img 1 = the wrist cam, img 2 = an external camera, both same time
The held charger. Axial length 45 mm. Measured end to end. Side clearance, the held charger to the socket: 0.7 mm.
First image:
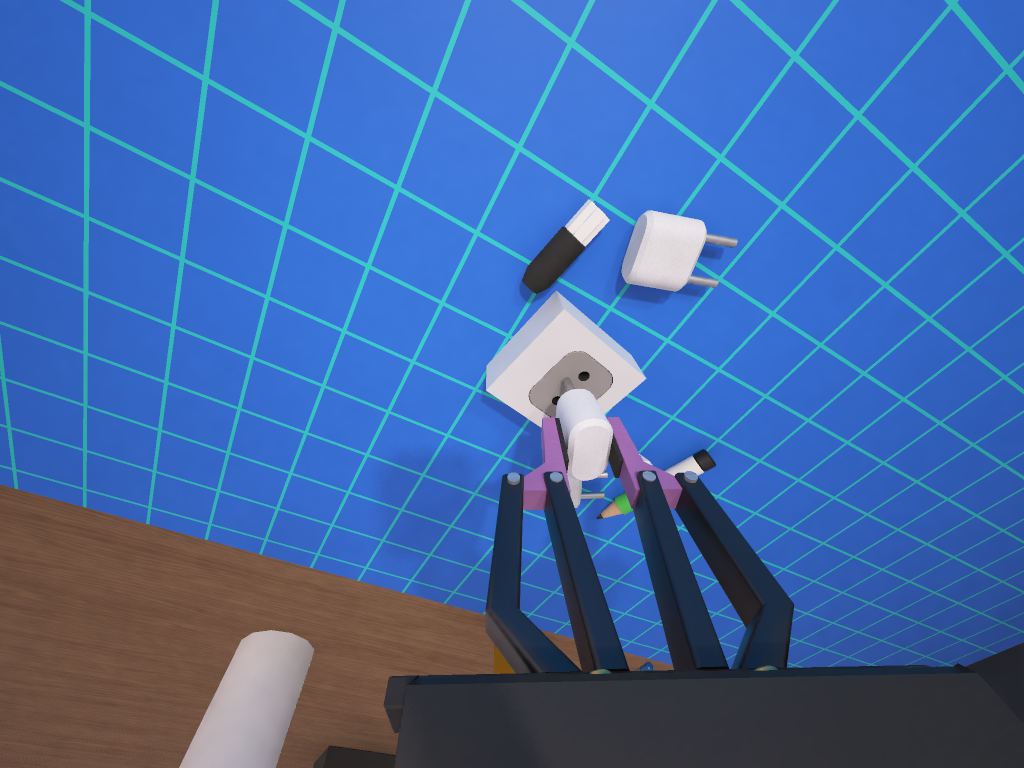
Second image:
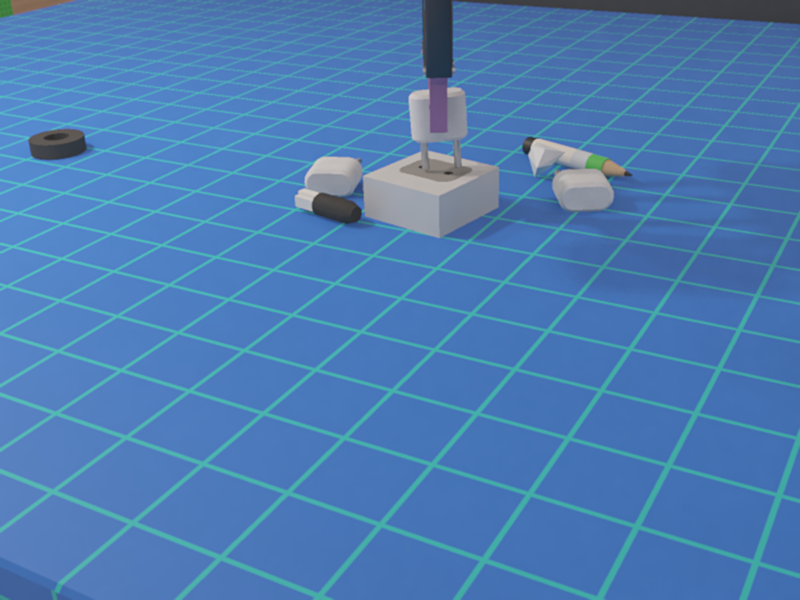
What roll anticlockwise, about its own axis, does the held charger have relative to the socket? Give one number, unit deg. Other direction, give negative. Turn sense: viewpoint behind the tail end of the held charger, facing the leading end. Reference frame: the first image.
39
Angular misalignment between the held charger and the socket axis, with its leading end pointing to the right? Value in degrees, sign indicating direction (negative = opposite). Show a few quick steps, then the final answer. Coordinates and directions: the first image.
Leading end at [564, 396]
30 mm back along its center line: [580, 431]
If it were straight, that would be at [575, 435]
The difference has a component of 5.6 px to the right
At about 2.29 px/mm, that's 5.6 / 2.29 = 2.4 mm
Its tail end leans asin(2.4 / 30) = 5° that way, so its leading end points to the left
Final answer: -5
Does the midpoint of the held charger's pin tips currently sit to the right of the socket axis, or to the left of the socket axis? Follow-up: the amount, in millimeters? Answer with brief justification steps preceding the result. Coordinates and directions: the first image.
Leading end at [564, 396], socket at [570, 388]
Gap along the axis ≈ 1.9 mm
Pushed straight in, it lands at [564, 394]
Its miss has a component of 7.7 px to the left
Scale that way ≈ 1.99 px/mm
Offset = 7.7 / 1.99 = 3.9 mm
Final answer: left, 3.9 mm
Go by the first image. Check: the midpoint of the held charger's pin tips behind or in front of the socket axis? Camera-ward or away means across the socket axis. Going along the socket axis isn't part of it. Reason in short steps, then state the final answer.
The first image: leading end at [564, 396], socket at [570, 388]
The second image: leading end at [442, 168], socket at [435, 170]
Let g be the gap along the axis, d the offset away from the first image's camera, and s the offset to the right in the first image
s ≈ -3.9 mm
In the first image it looks 3.2 mm out along the axis: 0.57 g + 0.82 d + 0.01 s = 3.2
In the second image it looks 0.9 mm out along the axis: 0.94 g + 0.11 d + 0.31 s = 0.9
Solving: g = 1.9 mm, d = 2.6 mm
Final answer: behind
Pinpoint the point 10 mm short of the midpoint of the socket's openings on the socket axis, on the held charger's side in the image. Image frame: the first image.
[573, 399]
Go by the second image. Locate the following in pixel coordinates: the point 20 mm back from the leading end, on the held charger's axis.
[439, 135]
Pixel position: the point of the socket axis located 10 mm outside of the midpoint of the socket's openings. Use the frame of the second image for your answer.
[435, 153]
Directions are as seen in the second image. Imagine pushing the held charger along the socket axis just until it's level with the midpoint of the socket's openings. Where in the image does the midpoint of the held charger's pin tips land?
[442, 171]
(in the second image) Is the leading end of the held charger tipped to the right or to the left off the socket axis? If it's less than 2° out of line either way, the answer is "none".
right
